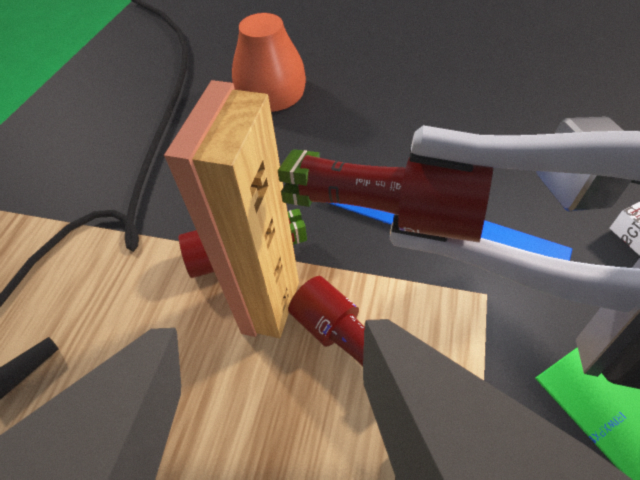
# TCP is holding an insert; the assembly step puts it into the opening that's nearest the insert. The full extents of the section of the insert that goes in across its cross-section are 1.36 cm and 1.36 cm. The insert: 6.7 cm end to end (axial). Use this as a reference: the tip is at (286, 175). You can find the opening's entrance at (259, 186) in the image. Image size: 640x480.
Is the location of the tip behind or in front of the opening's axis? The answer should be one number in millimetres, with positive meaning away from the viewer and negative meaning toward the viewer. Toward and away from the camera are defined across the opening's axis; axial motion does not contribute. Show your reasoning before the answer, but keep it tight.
Tip at (286, 175), opening at (259, 186)
Gap along the axis ≈ 8.9 mm
Pushed straight in, it lands at (262, 172)
Its miss has a component of 1.0 px away from the viewer
Scale that way ≈ 0.93 px/mm
Offset = 1.0 / 0.93 = 1.1 mm
Final answer: 1.1
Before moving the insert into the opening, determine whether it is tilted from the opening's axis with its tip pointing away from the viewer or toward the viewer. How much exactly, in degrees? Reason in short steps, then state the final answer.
If it were straight, the insert would be seen about 74° from end-on
It's seen about 68° from end-on
Its tail end leans 74 - 68 = 6° toward the viewer, so its tip points away from the viewer
Final answer: 6 deg away
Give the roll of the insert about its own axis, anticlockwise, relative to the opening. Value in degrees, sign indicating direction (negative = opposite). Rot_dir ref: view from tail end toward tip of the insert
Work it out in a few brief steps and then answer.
Across its tip, its midline runs from (284, 160) to (289, 190)
Matched to the opening, that would run from (283, 162) to (290, 188)
So it's rolled about 12° clockwise
Final answer: -12
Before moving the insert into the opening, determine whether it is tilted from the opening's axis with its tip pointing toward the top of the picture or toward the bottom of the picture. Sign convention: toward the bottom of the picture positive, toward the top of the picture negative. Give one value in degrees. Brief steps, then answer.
Tip at (286, 175)
50 mm back along its center line: (430, 195)
If it were straight, that would be at (430, 198)
The difference has a component of 2.9 px toward the top of the picture
At about 3.1 px/mm, that's 2.9 / 3.1 = 0.9 mm
Its tail end leans asin(0.9 / 50) = 1° that way, so its tip points toward the bottom of the picture
Final answer: 1
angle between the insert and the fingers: 12 deg
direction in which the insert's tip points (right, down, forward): [-0.94, -0.17, 0.29]
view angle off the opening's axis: 71 deg
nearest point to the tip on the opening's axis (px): (283, 190)
